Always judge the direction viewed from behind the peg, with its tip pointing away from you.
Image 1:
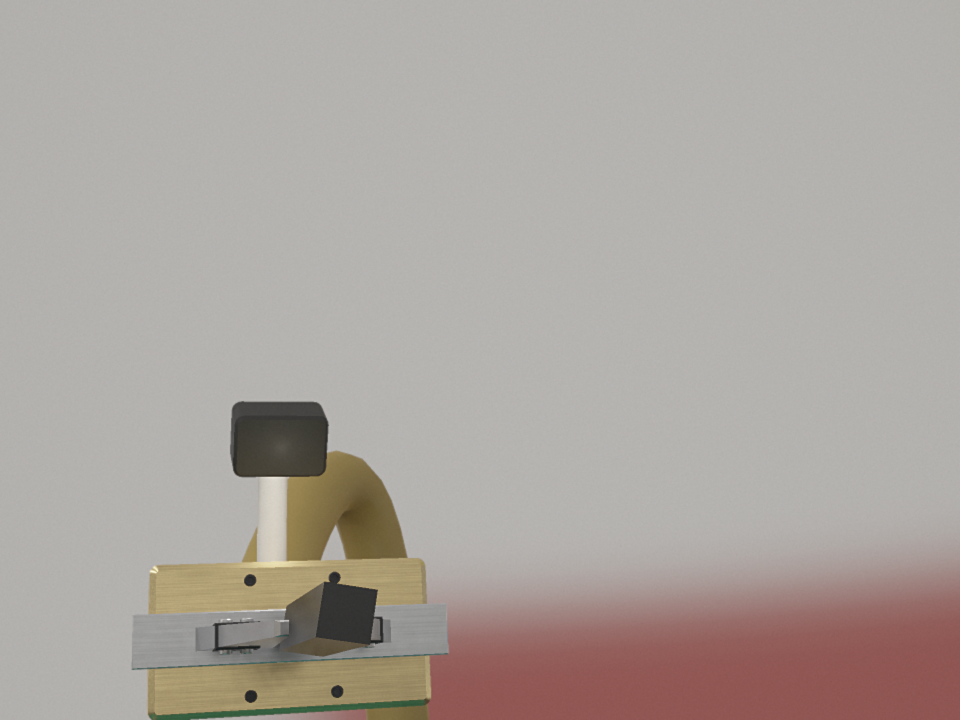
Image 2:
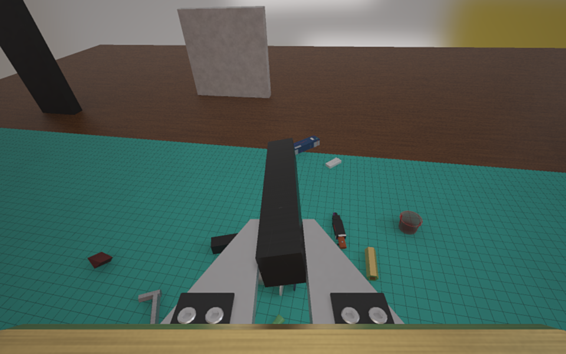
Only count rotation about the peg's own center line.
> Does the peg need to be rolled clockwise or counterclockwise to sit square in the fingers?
clockwise
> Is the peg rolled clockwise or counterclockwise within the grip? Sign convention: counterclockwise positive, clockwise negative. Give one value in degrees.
10
